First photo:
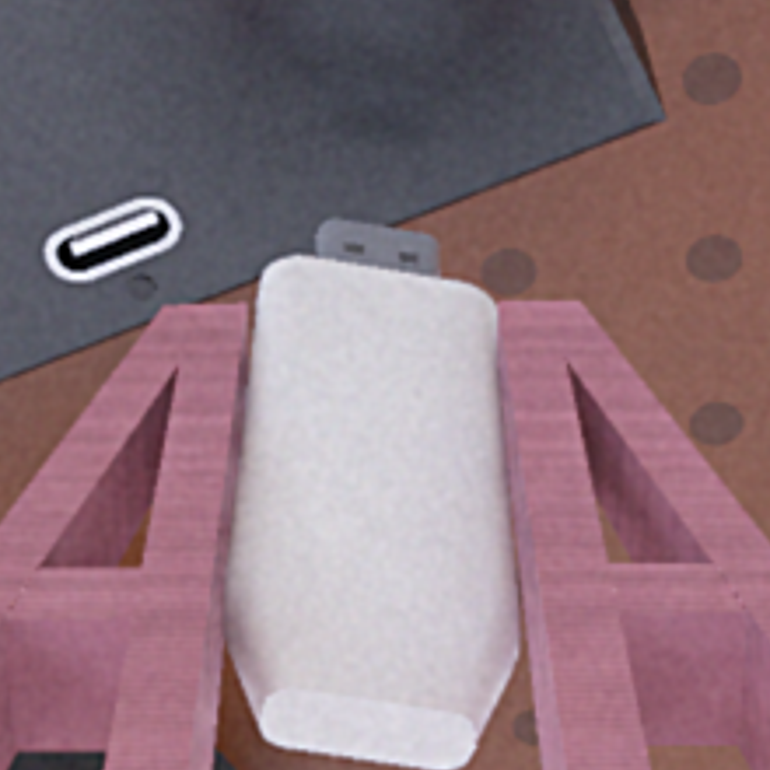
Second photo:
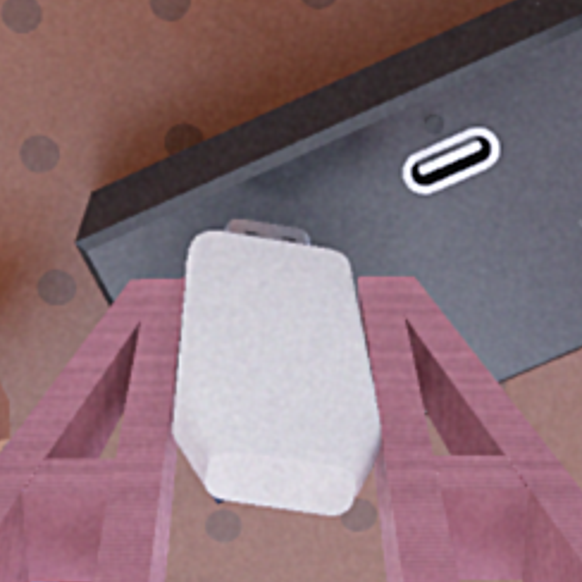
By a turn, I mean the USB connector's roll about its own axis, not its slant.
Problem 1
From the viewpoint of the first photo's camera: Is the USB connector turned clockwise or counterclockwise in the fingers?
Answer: clockwise

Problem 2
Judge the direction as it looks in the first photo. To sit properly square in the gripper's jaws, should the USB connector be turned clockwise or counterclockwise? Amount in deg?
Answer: 11.1° counterclockwise

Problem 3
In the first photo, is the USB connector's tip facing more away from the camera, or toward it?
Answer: away
